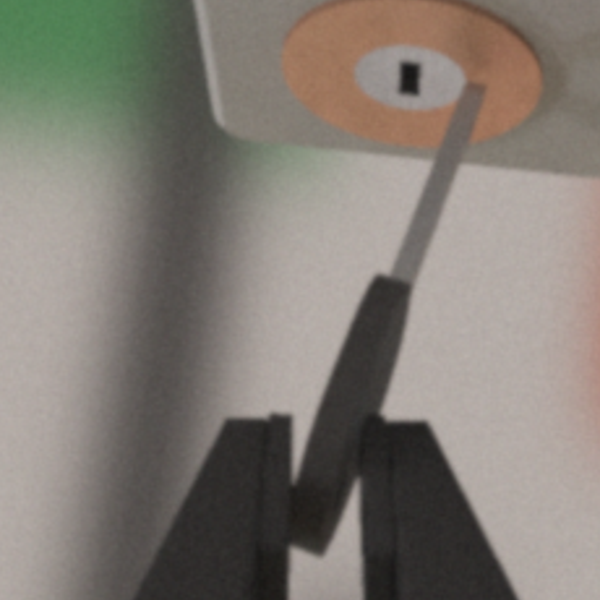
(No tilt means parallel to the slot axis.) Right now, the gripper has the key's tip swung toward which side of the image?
Right
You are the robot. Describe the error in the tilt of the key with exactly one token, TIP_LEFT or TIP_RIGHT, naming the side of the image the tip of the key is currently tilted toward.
TIP_RIGHT
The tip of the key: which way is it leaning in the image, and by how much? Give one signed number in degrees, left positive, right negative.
-12°
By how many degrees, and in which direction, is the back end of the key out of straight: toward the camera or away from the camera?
4°, toward the camera
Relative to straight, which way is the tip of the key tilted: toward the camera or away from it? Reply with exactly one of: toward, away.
away
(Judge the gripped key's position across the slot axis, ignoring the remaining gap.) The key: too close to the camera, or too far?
Too close
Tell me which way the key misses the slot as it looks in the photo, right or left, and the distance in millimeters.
Right, 7.4 millimeters
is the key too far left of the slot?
no
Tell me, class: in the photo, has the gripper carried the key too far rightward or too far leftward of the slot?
It has carried it too far rightward.
